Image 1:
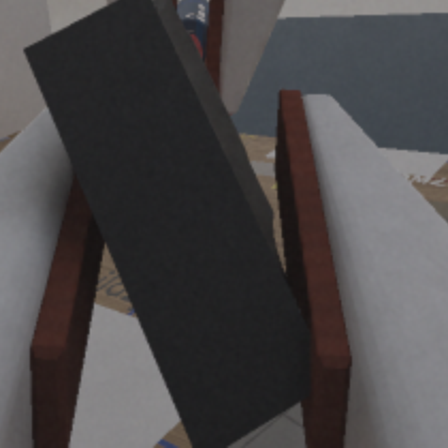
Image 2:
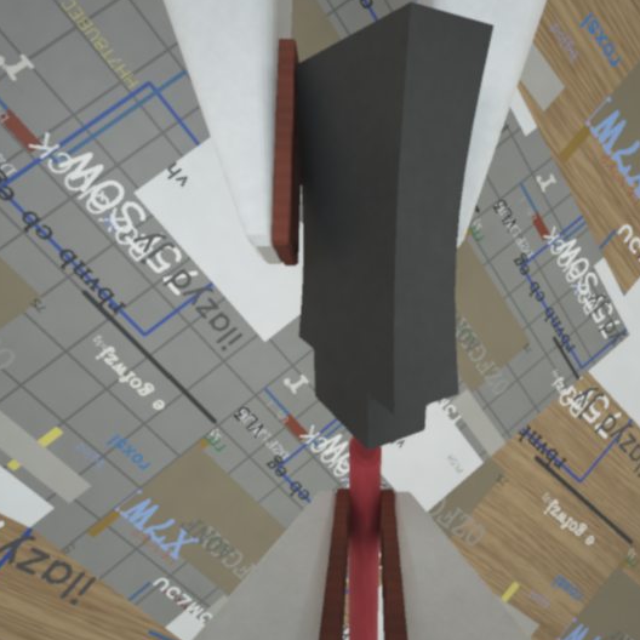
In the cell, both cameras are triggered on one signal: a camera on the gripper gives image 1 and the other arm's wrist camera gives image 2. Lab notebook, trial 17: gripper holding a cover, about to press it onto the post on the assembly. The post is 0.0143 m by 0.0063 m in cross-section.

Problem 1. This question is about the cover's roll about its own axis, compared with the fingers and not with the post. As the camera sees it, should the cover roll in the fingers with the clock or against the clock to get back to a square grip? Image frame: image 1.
with the clock

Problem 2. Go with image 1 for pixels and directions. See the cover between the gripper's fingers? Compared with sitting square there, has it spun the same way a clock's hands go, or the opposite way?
It has spun the opposite way to a clock's hands, by 29°.

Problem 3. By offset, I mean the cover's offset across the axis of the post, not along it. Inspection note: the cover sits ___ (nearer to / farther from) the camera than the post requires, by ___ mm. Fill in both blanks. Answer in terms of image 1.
Nearer to, 8.6 mm

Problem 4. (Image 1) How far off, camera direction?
8.6 mm too close to the camera.

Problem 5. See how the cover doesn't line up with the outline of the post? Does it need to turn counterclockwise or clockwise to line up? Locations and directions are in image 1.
clockwise

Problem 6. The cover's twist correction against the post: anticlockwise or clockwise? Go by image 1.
The twist correction is clockwise.

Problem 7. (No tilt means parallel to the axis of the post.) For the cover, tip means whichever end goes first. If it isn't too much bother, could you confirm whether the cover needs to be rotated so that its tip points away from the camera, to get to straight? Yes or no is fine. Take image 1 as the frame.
No

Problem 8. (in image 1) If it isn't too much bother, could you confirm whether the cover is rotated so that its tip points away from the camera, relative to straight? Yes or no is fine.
Yes

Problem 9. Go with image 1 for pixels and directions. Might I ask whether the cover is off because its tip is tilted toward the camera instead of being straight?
No
